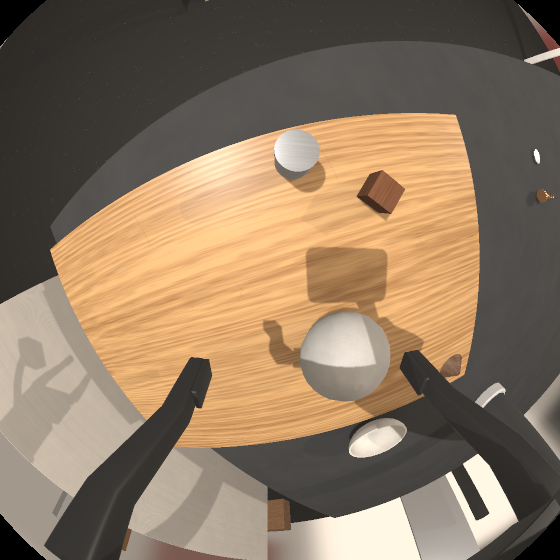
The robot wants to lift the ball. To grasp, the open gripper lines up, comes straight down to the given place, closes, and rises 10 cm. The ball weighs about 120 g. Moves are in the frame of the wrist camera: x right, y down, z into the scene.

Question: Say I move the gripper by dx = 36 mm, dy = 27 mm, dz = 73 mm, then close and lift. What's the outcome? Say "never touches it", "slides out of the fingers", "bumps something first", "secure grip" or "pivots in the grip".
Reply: secure grip

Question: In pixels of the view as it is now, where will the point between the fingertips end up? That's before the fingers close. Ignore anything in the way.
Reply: (343, 362)

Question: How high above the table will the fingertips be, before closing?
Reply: 38 mm
